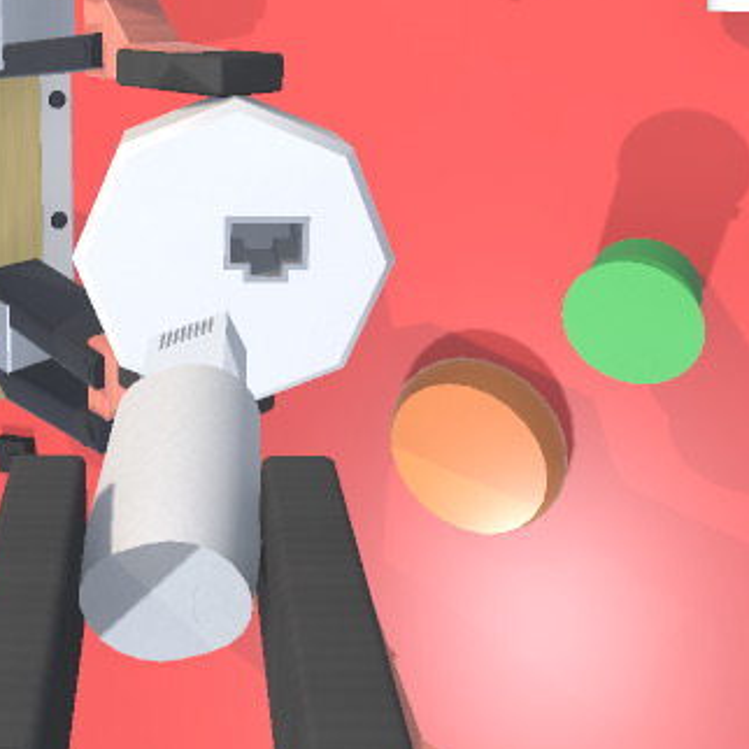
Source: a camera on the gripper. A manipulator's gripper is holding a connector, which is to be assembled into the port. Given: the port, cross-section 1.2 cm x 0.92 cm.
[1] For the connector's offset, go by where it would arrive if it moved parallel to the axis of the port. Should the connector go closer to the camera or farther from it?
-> Closer
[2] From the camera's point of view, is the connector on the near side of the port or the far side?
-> The far side.
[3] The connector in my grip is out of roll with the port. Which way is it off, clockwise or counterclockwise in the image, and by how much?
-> Counterclockwise, by 25°.
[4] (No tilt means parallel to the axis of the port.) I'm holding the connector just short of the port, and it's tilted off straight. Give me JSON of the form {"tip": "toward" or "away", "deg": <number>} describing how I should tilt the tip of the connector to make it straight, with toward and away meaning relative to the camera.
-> {"tip": "away", "deg": 9}
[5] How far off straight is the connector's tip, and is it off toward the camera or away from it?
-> 9°, toward the camera
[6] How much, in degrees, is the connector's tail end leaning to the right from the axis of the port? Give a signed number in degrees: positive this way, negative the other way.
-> -8
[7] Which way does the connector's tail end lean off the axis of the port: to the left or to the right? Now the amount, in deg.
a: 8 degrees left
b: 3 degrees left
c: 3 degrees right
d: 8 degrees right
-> a
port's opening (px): [266, 243]
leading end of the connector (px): [197, 343]
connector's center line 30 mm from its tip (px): [175, 515]
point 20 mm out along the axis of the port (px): [282, 284]
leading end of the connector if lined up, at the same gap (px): [288, 302]
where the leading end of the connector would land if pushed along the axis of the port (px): [193, 276]
